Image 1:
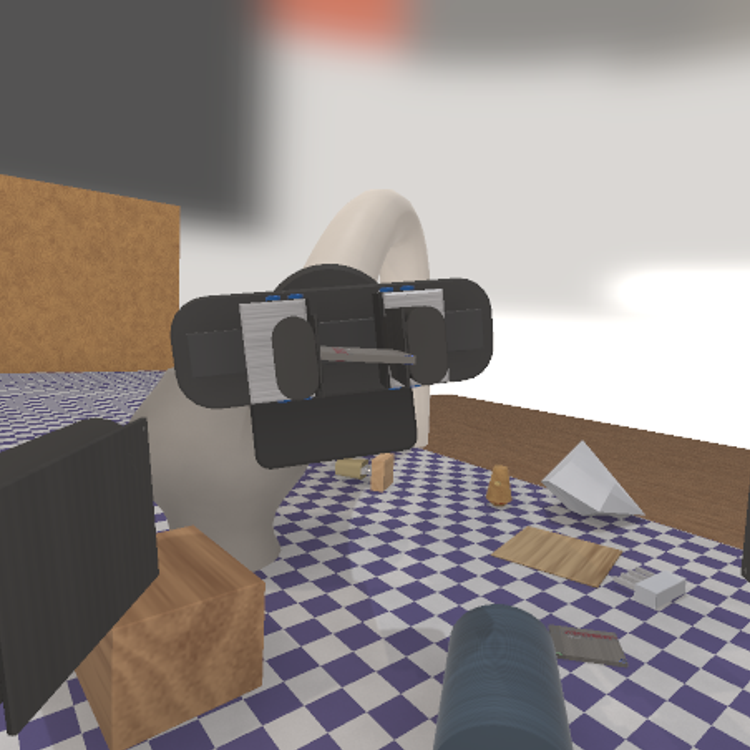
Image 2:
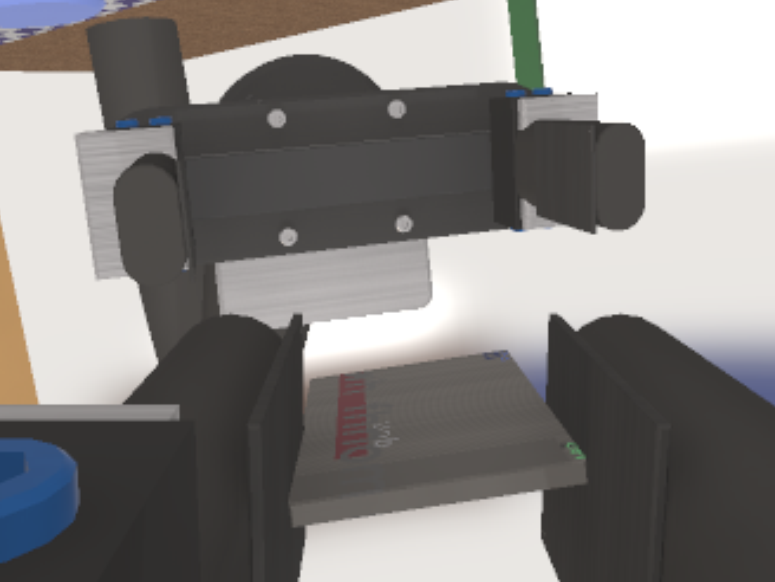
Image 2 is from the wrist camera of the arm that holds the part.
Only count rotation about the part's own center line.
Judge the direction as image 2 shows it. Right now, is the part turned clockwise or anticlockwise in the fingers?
anticlockwise
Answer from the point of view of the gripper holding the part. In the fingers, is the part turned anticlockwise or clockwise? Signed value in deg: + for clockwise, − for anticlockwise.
-8
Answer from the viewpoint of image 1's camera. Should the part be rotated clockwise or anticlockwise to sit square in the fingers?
anticlockwise
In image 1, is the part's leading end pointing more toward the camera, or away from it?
toward
